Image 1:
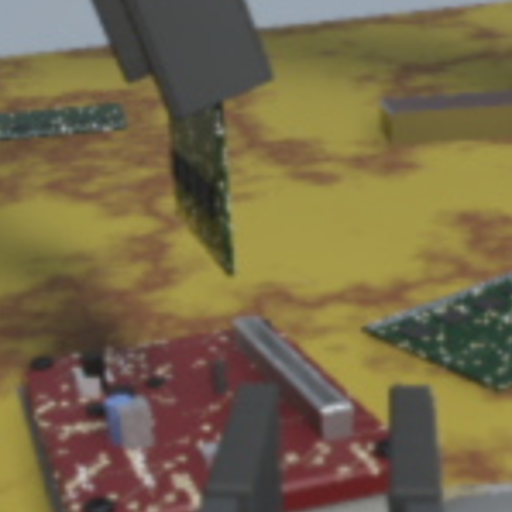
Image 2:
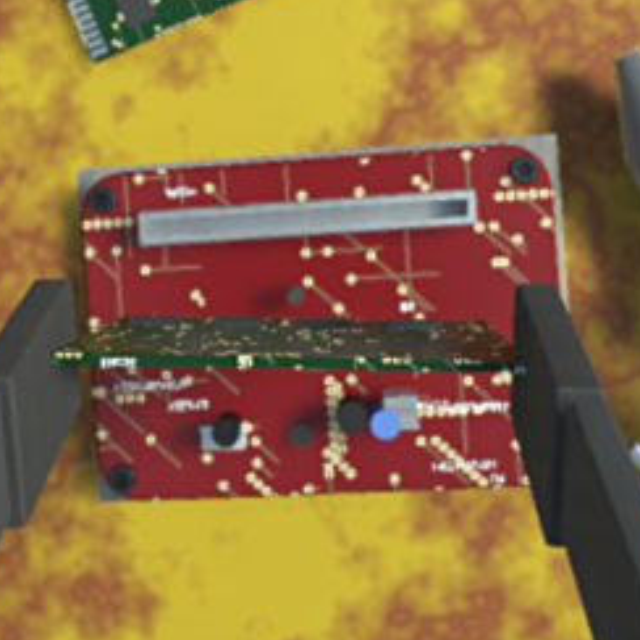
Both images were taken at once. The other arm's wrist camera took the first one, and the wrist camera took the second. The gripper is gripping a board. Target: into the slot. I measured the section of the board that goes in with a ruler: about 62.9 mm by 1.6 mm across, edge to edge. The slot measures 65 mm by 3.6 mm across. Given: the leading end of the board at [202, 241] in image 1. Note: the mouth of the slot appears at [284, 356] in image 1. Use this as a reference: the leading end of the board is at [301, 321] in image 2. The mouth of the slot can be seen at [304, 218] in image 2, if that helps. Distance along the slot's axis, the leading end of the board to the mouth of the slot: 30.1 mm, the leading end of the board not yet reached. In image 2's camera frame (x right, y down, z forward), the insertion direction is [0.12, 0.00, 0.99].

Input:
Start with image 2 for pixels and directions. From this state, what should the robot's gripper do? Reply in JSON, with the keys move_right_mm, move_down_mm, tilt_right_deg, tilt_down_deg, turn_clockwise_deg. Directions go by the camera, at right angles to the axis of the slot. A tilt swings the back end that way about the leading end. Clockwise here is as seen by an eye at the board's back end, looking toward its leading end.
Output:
{"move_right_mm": -0.6, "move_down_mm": -17.0, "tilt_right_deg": 0, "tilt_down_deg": 1, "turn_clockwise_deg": -4}
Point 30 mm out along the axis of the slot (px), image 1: [275, 232]
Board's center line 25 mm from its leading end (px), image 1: [193, 130]
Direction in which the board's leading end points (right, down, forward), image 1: [0.06, 0.96, 0.26]
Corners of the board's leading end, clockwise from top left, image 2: [131, 314], [477, 319], [477, 328], [131, 323]
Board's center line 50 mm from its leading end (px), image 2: [283, 362]
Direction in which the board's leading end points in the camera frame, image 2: [0.13, 0.02, 0.99]
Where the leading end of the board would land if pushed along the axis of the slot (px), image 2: [307, 302]
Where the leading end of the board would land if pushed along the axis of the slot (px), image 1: [213, 368]
